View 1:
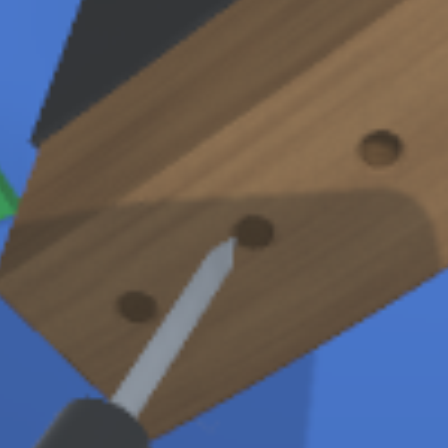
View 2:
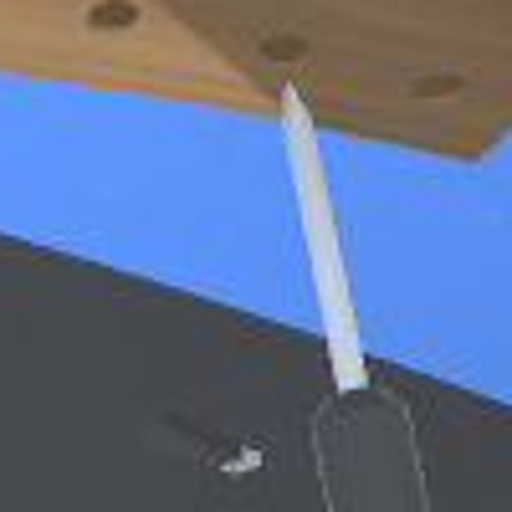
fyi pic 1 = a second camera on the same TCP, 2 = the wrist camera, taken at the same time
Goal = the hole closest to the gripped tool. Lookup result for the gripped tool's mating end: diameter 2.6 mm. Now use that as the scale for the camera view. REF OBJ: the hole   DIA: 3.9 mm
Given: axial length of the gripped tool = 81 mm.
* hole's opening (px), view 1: [254, 236]
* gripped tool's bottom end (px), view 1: [233, 239]
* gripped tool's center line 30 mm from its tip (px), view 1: [105, 435]
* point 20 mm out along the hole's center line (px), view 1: [243, 363]
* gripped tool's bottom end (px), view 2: [288, 83]
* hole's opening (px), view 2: [285, 53]
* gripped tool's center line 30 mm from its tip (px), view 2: [358, 412]
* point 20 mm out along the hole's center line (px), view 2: [299, 250]
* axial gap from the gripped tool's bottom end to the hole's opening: 1.8 mm
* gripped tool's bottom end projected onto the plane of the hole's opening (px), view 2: [287, 67]
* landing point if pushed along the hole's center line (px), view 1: [234, 229]

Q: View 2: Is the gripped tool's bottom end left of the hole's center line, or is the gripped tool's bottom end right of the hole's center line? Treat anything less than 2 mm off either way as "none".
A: none

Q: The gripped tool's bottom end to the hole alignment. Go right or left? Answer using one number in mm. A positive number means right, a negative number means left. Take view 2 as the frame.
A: -0.1

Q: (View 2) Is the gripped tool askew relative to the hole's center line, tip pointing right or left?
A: left

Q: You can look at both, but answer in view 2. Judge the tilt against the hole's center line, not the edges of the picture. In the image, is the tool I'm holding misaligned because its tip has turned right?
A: No

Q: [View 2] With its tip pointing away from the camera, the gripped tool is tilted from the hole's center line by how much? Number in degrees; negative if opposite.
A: -15

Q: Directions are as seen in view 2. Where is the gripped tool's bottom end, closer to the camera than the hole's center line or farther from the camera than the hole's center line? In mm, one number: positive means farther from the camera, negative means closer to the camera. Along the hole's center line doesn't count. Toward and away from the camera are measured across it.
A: 2.1

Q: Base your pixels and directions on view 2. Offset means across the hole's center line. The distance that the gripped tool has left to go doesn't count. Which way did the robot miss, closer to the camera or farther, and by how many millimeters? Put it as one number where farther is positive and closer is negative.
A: +2.1 mm

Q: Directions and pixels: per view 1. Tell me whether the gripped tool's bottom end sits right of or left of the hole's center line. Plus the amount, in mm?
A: left, 2.0 mm
